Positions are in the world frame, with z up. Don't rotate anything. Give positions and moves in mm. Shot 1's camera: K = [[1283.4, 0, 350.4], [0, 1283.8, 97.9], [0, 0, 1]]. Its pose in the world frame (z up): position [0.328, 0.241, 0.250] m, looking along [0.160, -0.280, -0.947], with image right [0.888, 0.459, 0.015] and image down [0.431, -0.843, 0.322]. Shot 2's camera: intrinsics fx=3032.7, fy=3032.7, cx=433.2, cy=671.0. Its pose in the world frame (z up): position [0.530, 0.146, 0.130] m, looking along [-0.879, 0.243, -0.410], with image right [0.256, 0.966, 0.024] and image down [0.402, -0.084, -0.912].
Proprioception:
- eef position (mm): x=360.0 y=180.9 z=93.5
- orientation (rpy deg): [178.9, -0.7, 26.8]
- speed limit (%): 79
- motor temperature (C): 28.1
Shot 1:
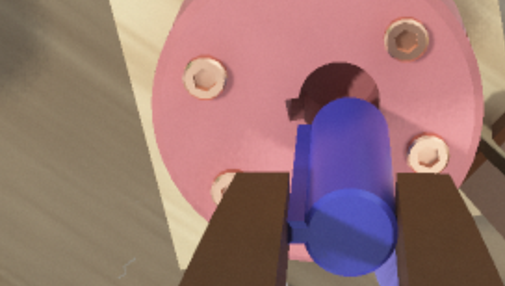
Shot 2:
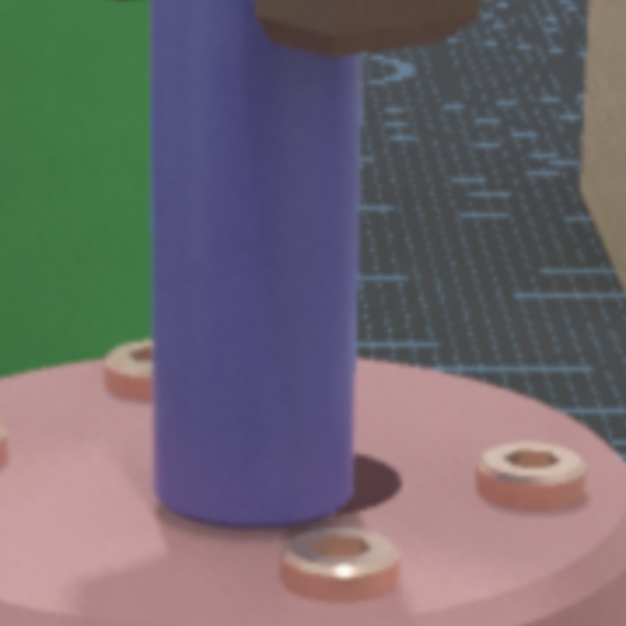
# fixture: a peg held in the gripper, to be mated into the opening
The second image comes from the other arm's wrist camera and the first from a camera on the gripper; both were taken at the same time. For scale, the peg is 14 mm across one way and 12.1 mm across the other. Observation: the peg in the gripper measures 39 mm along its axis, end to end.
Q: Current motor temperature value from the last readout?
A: 28.1 C
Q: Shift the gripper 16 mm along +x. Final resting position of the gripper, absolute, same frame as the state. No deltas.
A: x=376.0 y=180.9 z=93.5
